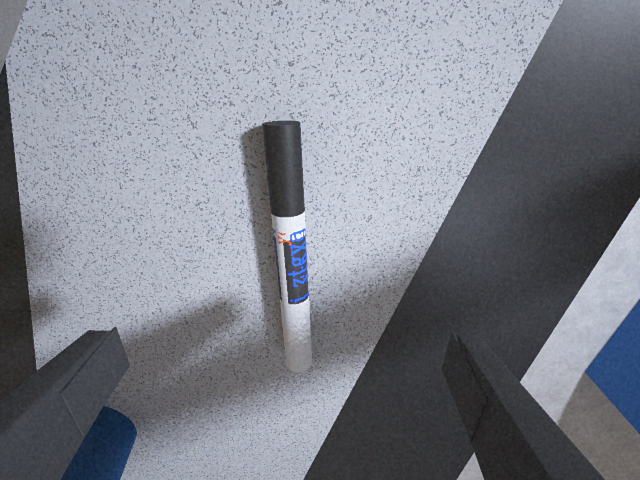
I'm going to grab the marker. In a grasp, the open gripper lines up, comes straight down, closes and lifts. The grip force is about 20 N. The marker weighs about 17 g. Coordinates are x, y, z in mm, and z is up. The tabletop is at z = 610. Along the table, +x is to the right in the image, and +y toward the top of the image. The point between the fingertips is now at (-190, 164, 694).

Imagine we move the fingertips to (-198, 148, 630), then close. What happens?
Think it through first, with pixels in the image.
Open fingertips: (190, 272) and (379, 274)
Their height above the table: 20 mm
Way in: clear.
Between the pads: nothing. They close 3 mm short of it.
Answer: The fingers miss it, and close on air.

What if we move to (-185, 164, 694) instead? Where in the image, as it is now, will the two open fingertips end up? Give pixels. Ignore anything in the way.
(142, 346) and (464, 350)

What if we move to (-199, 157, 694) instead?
(102, 365) and (412, 369)

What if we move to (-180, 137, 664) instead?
(208, 340) and (434, 342)

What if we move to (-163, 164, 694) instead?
(217, 347) and (541, 351)

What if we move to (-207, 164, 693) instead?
(69, 343) and (388, 347)

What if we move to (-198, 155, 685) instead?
(124, 347) and (408, 350)

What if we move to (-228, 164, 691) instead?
(4, 337) and (315, 341)

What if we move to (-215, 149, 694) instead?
(57, 383) and (356, 387)
